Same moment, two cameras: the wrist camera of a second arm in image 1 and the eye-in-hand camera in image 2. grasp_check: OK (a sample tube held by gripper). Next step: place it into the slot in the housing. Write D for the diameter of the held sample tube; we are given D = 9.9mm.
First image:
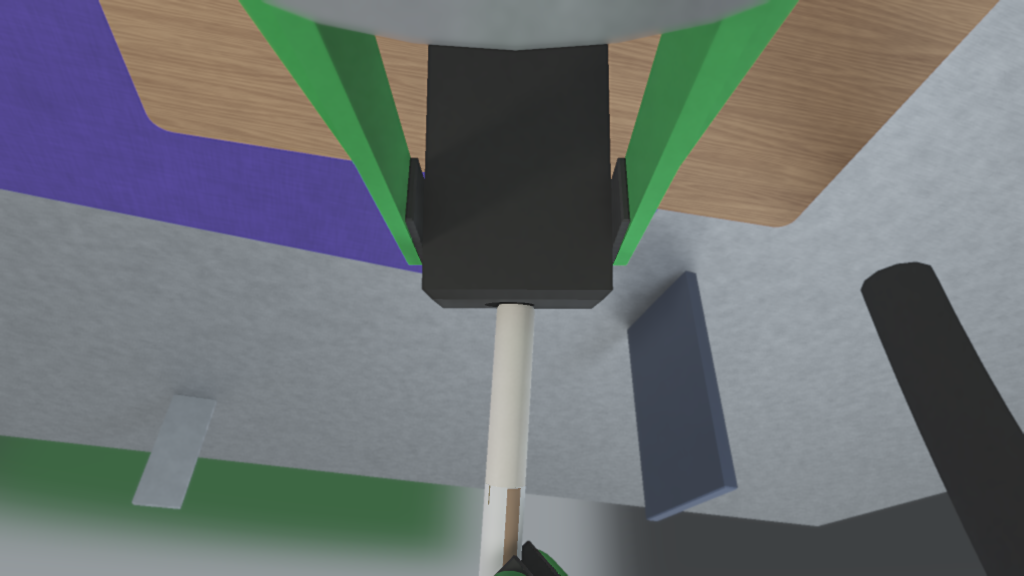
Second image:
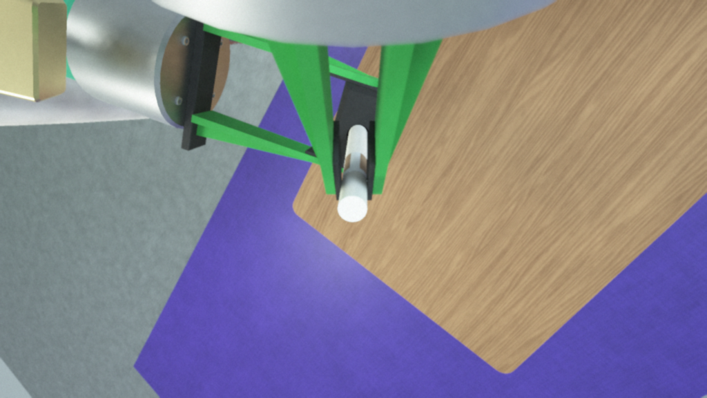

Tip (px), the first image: [516, 306]
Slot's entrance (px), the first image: [509, 304]
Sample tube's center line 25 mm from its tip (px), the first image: [510, 404]
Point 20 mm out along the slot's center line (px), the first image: [509, 382]
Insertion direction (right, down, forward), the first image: [0.00, -0.99, 0.14]
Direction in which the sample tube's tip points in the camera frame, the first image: [0.06, -0.99, 0.15]
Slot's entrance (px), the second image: [358, 136]
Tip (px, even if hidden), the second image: [358, 133]
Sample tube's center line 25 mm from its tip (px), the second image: [356, 148]
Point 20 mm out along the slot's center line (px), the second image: [358, 146]
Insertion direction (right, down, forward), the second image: [0.00, -0.40, 0.92]
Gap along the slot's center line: 0.4 mm
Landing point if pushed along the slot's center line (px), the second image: [358, 133]
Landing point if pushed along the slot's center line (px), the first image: [516, 304]

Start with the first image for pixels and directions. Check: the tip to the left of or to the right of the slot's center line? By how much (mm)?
1.8 mm right

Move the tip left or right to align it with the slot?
Left

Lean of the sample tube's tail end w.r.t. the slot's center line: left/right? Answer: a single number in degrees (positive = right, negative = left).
-3.3

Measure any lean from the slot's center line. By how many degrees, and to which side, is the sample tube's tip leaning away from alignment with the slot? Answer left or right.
3.3 degrees, right
